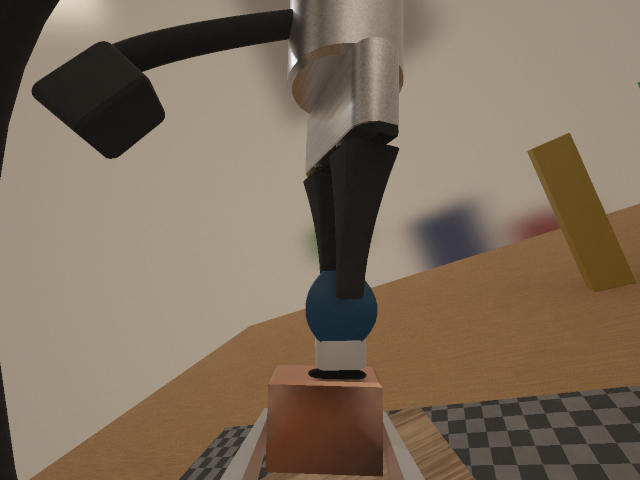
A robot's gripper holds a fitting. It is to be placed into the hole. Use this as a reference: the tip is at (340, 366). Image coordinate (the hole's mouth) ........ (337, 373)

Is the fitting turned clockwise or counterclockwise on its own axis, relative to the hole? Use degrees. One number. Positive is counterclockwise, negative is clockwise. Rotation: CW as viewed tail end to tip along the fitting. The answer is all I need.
3
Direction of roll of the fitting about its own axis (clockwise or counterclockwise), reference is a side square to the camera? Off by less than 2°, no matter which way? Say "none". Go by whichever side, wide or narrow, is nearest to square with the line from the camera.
counterclockwise
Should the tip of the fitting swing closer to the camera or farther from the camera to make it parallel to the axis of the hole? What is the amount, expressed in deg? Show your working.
If it were straight, the fitting would be seen about 70° from end-on
It's seen about 69° from end-on
Its tail end leans 70 - 69 = 1° closer to the camera, so its tip points farther from the camera
So: closer, 1°
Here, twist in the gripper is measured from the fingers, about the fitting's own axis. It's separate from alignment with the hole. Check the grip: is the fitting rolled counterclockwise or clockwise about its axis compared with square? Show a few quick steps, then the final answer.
Across its tip, its midline runs from (317, 367) to (364, 365)
Square in the fingers, that would run from (318, 370) to (361, 363)
So it's rolled about 19° clockwise
So: clockwise
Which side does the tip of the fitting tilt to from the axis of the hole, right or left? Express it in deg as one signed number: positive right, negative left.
1
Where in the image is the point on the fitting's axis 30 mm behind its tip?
(340, 312)
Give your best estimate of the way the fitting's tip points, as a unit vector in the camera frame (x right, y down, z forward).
[0.01, 1.00, -0.08]
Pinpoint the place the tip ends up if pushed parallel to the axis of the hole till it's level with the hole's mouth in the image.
(340, 371)
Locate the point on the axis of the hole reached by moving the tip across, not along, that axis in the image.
(337, 368)
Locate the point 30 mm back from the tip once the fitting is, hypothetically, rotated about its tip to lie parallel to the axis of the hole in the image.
(341, 312)
